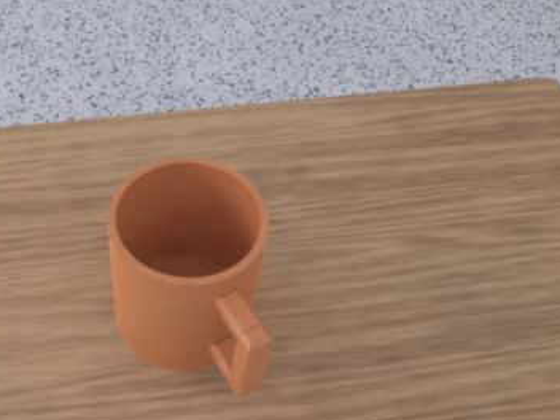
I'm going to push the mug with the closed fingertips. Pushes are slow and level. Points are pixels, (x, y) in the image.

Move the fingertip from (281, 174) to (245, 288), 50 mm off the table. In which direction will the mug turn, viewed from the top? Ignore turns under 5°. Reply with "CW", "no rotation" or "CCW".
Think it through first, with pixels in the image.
In the image, it goes mostly down.
The center of mass is at (190, 283). Projected to the push's height, it's at (192, 265).
The push's line passes right of the center of mass.
Pushing down, right of the center of mass, turns it clockwise.
Answer: CW
